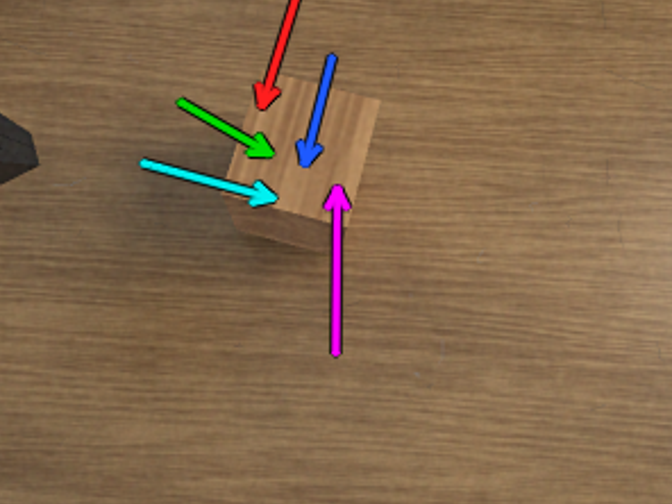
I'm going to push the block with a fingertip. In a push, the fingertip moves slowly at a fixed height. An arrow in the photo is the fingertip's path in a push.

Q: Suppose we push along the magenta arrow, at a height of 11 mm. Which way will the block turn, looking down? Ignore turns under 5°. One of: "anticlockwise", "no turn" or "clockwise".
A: anticlockwise
